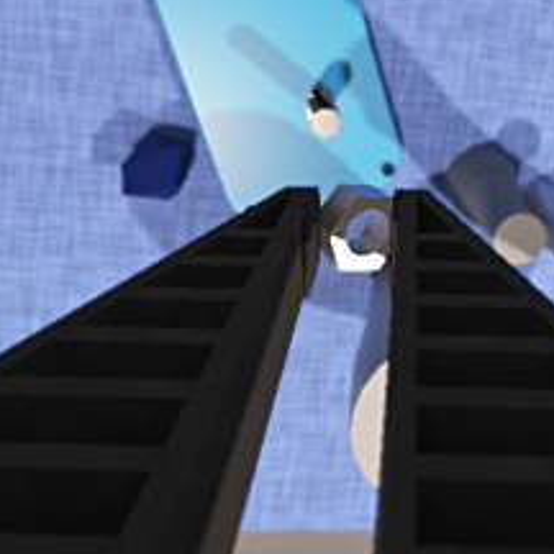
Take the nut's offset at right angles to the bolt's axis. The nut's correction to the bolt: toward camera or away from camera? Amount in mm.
Away from camera, 1.9 mm.
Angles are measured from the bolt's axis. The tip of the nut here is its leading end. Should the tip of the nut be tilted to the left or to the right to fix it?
The tip should be tilted to the right.
